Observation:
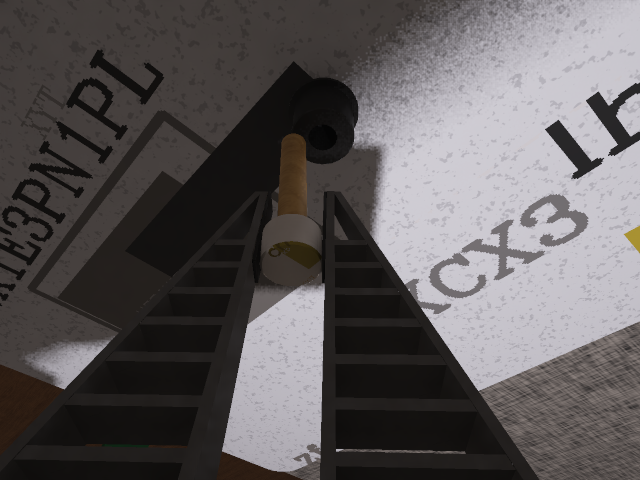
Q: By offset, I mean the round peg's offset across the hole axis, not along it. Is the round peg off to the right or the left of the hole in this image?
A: The left
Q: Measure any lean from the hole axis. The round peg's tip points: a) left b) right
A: a
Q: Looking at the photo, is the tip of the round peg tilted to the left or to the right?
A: To the left.
